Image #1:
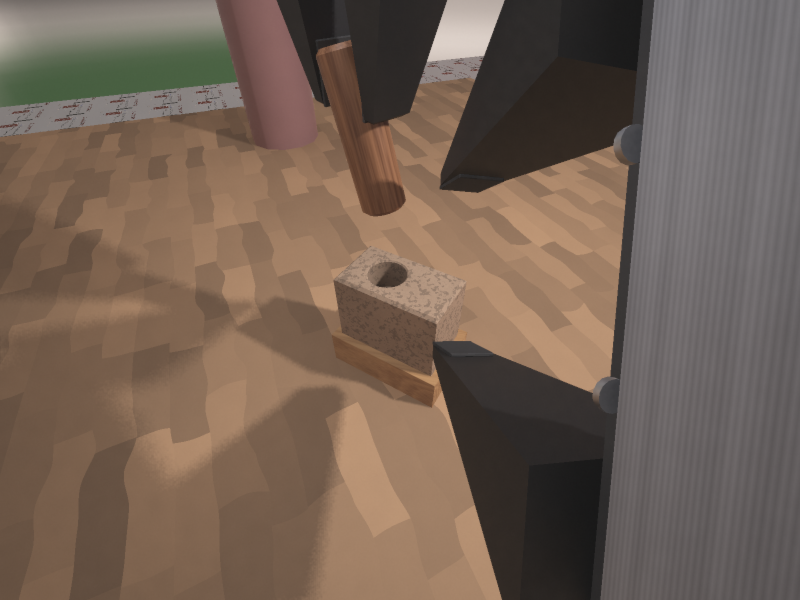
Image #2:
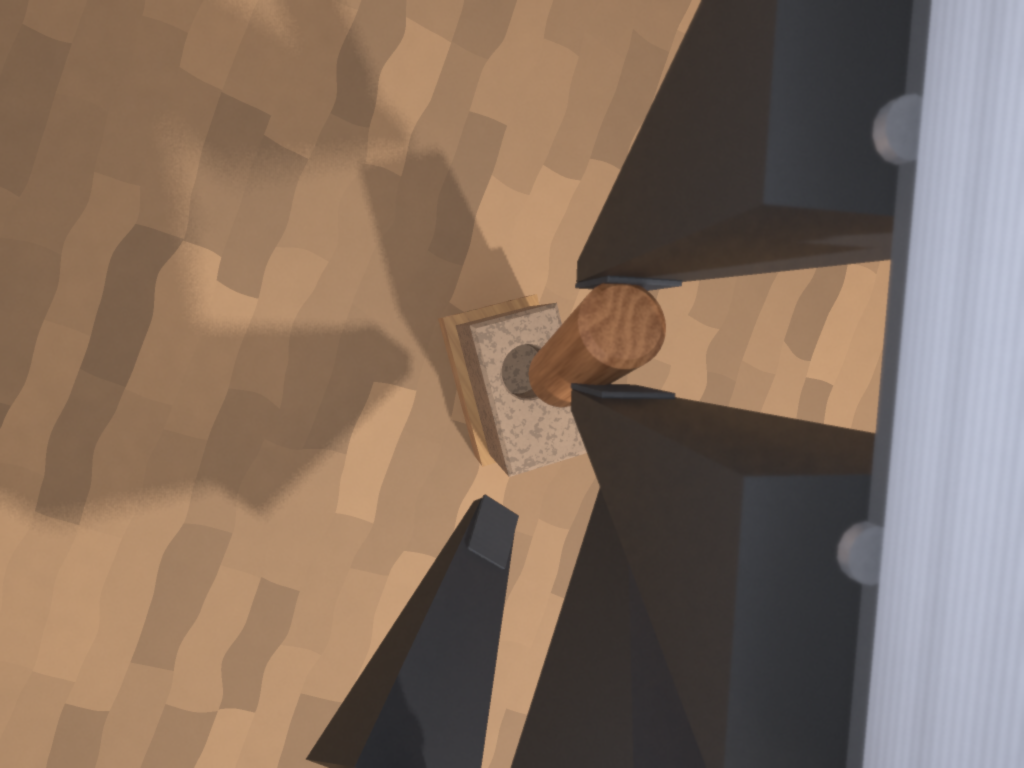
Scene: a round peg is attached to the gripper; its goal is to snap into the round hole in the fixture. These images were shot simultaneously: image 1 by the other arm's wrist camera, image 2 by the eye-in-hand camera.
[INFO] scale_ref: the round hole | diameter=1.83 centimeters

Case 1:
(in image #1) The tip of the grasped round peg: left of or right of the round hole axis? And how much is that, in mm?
Left, 0.3 mm

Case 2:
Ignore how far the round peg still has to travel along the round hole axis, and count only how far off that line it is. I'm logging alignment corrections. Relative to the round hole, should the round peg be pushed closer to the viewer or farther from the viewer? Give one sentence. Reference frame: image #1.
It should be pushed closer to the viewer.

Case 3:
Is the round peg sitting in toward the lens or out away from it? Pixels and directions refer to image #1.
out

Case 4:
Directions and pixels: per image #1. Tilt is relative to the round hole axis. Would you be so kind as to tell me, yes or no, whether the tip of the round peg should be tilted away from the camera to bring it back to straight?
Yes

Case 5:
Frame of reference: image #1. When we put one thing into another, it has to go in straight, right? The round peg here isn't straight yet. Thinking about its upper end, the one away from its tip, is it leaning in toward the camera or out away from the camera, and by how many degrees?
Out away from the camera, 10 degrees.

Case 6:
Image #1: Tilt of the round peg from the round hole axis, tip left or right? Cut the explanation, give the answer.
Right

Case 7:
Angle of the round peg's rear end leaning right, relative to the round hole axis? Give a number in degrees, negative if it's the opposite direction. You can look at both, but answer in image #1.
-13
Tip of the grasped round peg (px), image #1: (384, 208)
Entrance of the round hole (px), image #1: (387, 273)
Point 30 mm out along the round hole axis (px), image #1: (385, 216)
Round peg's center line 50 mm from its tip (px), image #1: (346, 62)
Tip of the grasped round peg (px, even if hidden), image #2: (559, 376)
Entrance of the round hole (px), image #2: (528, 371)
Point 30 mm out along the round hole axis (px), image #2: (554, 378)
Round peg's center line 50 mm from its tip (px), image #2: (616, 329)
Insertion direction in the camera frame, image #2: [-0.21, -0.09, 0.97]
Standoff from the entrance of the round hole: 33.2 mm
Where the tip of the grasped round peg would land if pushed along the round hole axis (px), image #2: (530, 368)
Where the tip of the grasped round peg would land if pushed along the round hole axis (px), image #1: (386, 271)

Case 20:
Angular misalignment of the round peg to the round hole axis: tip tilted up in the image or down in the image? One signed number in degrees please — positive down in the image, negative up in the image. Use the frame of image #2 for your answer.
16

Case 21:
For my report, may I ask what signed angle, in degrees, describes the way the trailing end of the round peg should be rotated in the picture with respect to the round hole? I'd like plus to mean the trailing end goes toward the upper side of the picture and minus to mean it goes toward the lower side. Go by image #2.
-16°
